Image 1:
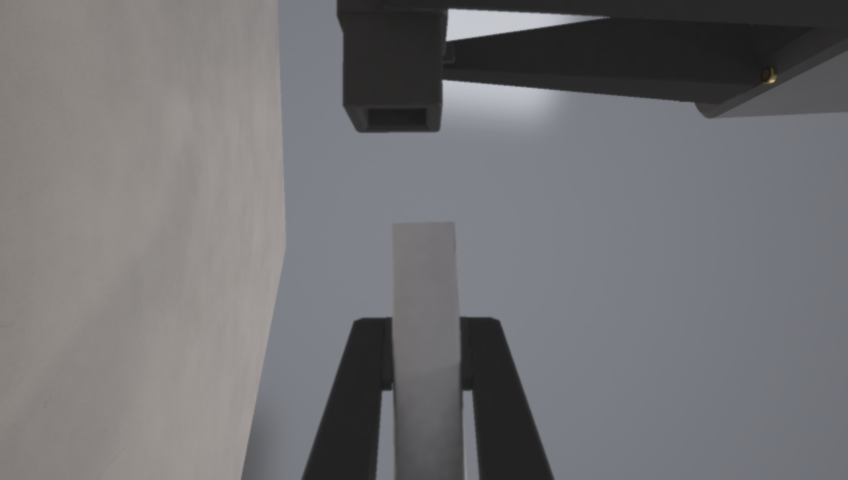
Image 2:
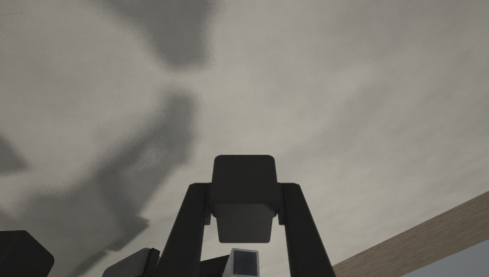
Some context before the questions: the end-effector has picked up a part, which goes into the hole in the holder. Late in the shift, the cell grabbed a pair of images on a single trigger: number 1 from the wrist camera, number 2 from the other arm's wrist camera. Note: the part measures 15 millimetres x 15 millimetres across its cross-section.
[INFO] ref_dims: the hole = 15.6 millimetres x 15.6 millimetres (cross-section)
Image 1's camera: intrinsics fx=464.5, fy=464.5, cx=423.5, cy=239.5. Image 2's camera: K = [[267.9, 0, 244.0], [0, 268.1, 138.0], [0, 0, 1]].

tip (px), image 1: (423, 231)
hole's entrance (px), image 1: (395, 120)
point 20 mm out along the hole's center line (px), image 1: (395, 199)
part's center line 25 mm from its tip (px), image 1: (426, 333)
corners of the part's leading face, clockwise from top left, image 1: (391, 223), (455, 221), (452, 238), (395, 239)
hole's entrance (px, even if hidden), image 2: (244, 220)
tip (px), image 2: (245, 262)
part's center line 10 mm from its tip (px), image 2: (241, 271)
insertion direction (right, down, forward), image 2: [0.00, -0.77, -0.64]
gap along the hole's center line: 28 mm
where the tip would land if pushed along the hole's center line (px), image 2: (245, 234)
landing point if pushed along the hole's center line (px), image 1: (423, 120)

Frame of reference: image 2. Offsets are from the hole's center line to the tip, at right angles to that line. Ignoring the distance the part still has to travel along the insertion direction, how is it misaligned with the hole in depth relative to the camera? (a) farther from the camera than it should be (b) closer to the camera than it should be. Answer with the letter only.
b

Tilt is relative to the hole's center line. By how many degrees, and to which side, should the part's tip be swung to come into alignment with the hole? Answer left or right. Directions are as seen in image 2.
11.8 degrees, left

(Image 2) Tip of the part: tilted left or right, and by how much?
Right by 11.8°

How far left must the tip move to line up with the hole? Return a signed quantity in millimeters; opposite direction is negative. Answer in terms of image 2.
0
